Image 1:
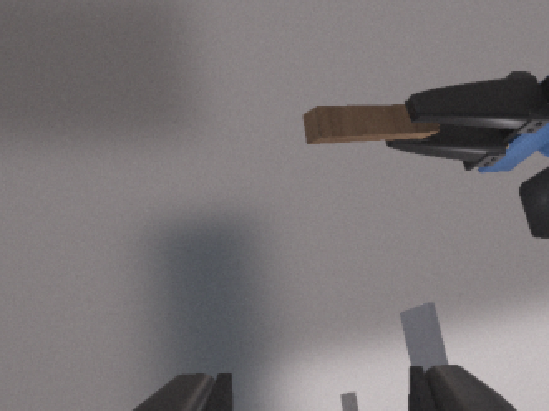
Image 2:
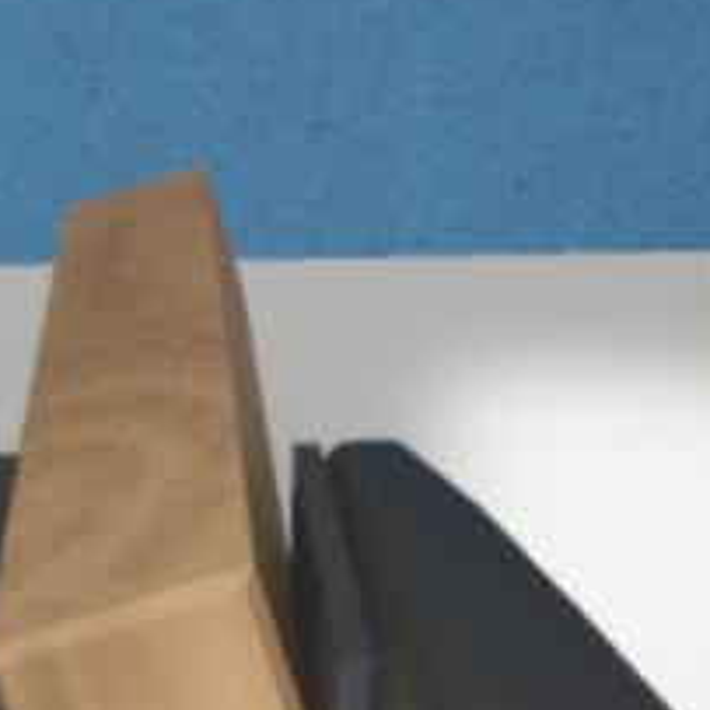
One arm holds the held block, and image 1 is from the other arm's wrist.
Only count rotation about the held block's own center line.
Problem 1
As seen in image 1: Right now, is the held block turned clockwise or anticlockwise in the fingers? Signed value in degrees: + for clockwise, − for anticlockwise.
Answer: 17
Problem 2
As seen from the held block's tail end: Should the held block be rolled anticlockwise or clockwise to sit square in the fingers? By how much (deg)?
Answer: Clockwise, 17°
